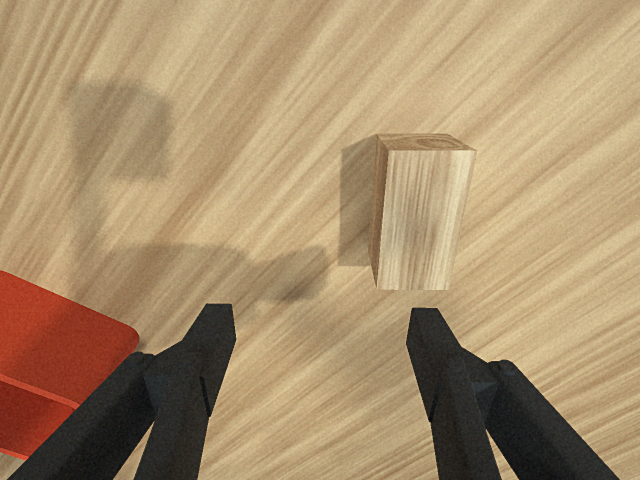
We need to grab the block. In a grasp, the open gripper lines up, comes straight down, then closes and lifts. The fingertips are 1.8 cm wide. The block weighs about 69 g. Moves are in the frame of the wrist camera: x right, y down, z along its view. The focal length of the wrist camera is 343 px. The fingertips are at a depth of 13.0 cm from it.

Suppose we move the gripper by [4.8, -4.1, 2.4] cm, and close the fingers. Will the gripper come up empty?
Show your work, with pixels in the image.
Open fingertips: [355, 218] and [502, 221]
Their height above the table: 5.0 cm
Way in: clear.
Between the pads: nothing. They close 0.8 cm short of it.
Answer: Yes
